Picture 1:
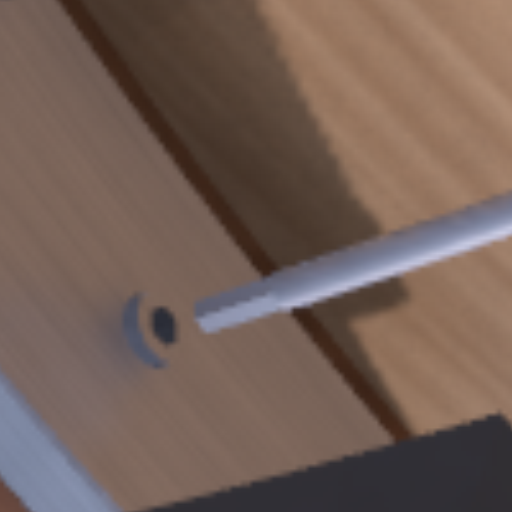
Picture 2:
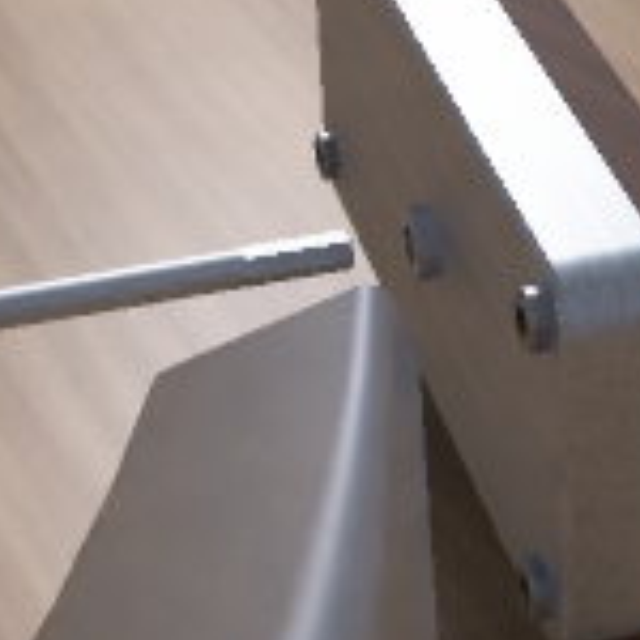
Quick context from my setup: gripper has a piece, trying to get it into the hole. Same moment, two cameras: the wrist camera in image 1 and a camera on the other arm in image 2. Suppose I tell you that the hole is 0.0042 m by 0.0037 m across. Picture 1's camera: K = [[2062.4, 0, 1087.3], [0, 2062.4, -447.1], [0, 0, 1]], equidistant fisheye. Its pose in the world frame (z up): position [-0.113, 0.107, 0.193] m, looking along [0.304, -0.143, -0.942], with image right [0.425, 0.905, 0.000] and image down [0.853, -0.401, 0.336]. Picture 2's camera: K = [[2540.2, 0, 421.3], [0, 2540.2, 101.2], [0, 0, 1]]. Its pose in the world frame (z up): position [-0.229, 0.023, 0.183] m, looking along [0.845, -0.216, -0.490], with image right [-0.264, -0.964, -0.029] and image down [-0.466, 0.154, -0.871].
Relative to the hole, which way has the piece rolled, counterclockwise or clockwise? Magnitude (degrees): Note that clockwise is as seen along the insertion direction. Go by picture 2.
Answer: Hard to tell from this view: somewhere between 37° clockwise and 5° counterclockwise. A closer look or another angle would help.

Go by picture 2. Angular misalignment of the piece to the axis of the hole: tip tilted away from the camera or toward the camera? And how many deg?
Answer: 0°

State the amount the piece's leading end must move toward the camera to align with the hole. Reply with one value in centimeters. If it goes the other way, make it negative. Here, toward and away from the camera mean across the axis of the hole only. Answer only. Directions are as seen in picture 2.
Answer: -0.03

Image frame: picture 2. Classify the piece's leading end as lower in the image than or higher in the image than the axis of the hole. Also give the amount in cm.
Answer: Higher, 0.05 cm

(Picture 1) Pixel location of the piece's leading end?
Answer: [204, 316]

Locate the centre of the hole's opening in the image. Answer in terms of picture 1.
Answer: [164, 326]

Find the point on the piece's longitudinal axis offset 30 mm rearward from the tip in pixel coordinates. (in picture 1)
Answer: [455, 232]

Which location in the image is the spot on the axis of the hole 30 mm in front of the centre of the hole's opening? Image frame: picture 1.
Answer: [407, 245]

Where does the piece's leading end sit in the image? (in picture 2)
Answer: [350, 249]

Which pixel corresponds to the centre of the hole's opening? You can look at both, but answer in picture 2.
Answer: [409, 244]

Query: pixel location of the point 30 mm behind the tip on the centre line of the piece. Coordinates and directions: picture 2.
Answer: [25, 305]

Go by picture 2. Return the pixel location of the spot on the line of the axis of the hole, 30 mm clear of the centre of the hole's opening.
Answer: [88, 299]

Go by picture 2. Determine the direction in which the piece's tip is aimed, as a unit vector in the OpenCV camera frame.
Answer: [0.96, -0.15, 0.22]

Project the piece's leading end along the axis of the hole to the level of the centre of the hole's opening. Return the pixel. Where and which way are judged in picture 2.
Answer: [409, 239]

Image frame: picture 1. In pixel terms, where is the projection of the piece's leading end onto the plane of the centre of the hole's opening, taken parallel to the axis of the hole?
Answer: [162, 329]

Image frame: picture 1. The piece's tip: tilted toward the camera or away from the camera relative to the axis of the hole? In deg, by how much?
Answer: 0°
